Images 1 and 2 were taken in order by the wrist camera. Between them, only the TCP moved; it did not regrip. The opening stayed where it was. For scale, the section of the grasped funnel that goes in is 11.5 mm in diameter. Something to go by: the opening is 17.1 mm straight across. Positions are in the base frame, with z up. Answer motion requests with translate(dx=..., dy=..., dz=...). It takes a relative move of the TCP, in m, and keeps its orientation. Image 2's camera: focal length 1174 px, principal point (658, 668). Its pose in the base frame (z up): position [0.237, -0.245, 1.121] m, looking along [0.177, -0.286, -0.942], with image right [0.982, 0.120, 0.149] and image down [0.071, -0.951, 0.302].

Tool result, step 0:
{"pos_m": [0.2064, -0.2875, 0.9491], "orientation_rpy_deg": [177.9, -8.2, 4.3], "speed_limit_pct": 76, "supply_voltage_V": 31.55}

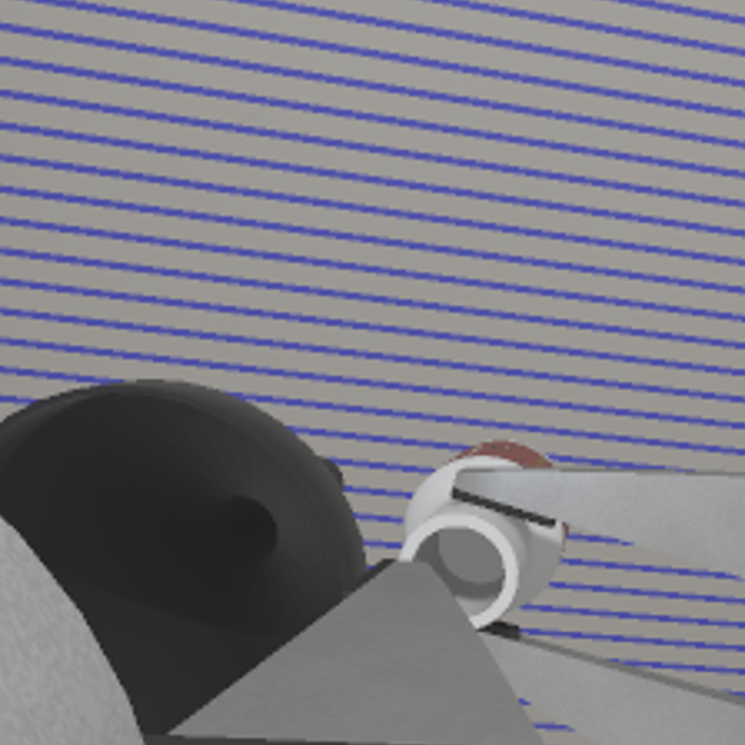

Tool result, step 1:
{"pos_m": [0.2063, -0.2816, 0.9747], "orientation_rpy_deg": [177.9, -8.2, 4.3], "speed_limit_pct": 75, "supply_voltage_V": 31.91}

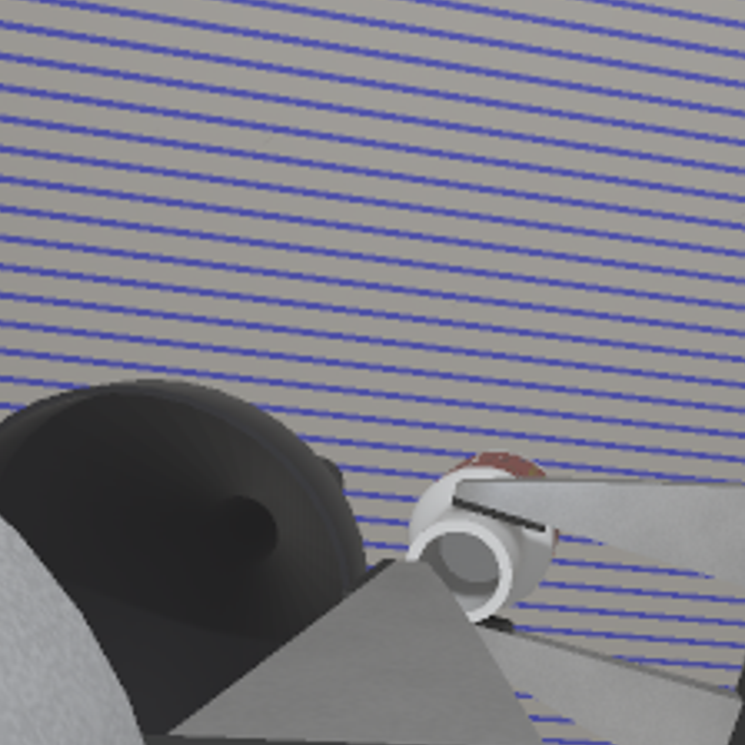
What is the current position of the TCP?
[0.2063, -0.2816, 0.9747]
